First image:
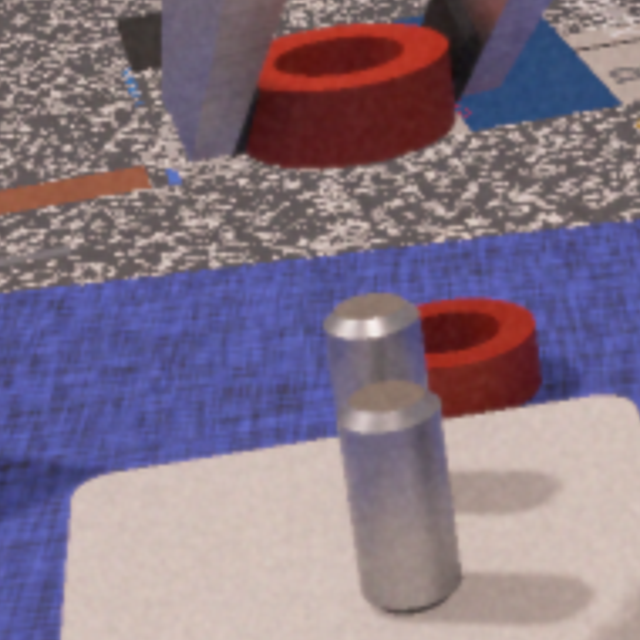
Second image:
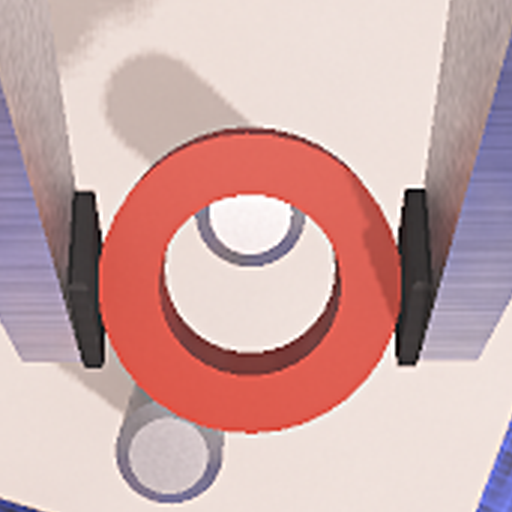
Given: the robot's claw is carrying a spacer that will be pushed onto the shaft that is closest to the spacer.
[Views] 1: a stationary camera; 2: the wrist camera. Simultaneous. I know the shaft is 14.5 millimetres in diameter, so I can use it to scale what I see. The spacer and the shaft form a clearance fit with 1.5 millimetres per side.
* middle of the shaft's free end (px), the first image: (386, 396)
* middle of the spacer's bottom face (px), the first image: (349, 132)
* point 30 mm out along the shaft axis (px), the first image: (359, 194)
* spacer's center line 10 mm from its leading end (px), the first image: (339, 62)
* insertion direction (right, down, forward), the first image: [0.08, 0.95, 0.31]
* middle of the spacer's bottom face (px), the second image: (250, 269)
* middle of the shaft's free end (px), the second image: (250, 213)
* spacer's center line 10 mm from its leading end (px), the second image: (250, 285)
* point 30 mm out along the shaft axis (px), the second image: (250, 246)
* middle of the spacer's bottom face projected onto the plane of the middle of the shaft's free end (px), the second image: (249, 222)
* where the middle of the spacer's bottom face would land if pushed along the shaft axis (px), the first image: (384, 393)
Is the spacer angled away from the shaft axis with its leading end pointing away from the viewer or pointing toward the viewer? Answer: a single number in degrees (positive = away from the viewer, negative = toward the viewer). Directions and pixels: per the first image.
0
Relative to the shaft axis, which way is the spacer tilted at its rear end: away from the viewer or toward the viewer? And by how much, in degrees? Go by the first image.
0 degrees
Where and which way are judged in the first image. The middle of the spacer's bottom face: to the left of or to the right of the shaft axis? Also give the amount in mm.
0 mm
